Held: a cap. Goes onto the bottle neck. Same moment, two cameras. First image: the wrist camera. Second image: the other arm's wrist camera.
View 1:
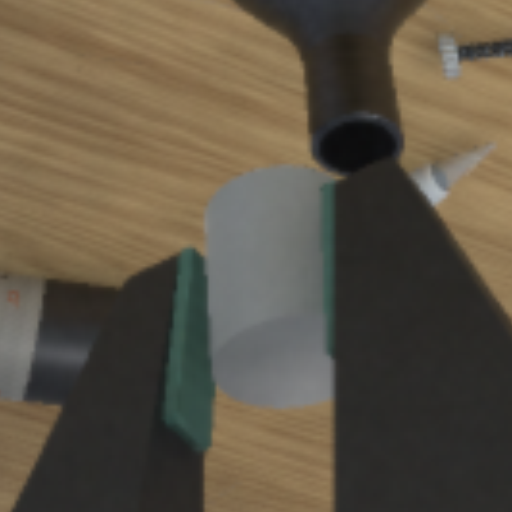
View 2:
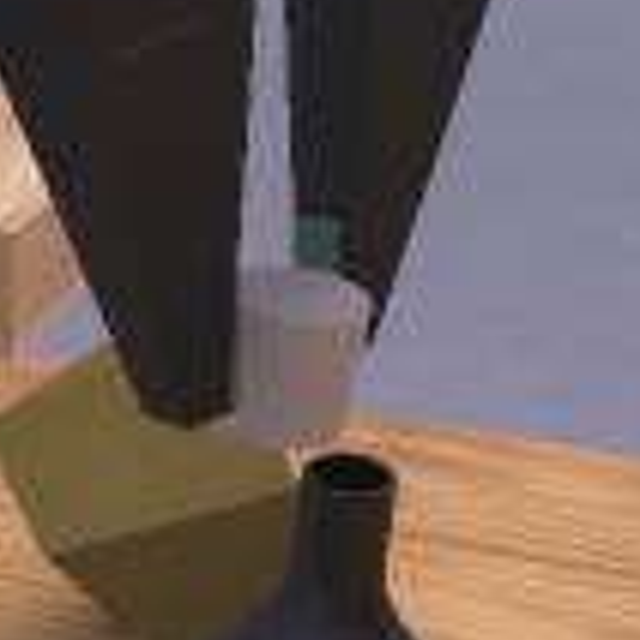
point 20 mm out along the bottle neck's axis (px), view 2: (368, 323)
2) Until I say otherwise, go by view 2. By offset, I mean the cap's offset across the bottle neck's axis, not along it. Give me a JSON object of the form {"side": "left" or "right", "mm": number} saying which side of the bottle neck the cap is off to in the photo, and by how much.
{"side": "left", "mm": 9.5}
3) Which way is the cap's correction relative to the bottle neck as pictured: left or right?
Right
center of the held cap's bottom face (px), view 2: (274, 417)
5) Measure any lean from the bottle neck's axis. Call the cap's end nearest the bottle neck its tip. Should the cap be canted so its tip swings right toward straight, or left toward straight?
Right
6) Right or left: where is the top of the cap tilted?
right
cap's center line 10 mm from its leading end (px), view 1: (287, 300)
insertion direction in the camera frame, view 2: [-0.02, 0.88, 0.48]
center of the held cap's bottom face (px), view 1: (277, 210)
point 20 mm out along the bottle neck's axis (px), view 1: (379, 317)
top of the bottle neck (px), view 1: (357, 147)
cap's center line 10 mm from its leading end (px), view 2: (288, 341)
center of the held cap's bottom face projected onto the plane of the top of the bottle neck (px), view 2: (268, 477)
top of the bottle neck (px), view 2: (349, 473)
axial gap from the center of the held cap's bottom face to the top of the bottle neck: 8.2 mm
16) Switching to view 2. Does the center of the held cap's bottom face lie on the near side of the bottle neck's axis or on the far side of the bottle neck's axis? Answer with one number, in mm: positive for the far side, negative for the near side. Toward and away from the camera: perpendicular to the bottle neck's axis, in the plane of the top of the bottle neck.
-3.4
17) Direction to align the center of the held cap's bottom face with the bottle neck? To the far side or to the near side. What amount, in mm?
3.4 mm to the far side
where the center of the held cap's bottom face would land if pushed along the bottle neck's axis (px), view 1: (274, 147)
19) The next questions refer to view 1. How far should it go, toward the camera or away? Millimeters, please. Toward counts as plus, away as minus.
-1.1 mm
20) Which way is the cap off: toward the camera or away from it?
Toward the camera, 1.1 mm.
